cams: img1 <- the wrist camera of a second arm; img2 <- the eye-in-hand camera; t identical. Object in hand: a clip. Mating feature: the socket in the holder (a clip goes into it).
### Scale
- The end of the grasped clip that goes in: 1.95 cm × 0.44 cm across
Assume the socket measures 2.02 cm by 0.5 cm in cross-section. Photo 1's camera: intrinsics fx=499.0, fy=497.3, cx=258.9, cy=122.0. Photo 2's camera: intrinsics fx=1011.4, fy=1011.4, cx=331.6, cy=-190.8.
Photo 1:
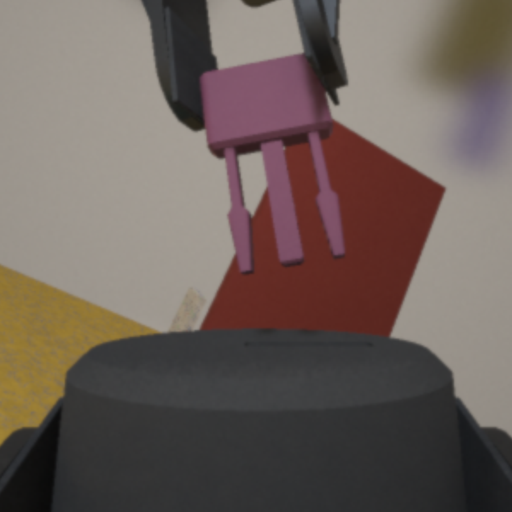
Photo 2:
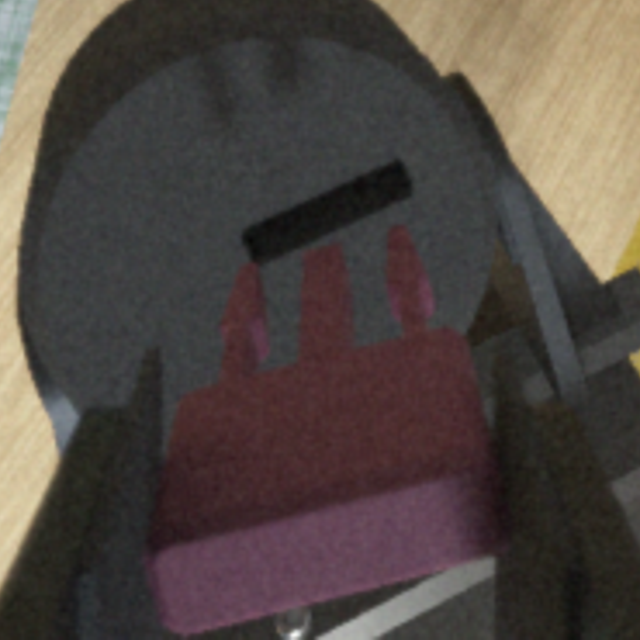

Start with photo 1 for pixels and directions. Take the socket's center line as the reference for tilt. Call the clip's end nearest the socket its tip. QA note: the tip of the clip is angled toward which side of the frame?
Right
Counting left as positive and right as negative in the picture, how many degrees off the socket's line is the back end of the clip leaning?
9°
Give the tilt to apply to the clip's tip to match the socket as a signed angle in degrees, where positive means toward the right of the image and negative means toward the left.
-9°
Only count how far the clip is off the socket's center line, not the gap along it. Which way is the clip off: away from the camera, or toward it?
away
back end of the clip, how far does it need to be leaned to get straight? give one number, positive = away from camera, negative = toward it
-7°
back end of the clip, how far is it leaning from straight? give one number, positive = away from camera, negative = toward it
+7°
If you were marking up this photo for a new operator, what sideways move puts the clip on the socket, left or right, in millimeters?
Right, 2.2 mm
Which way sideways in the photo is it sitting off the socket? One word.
left
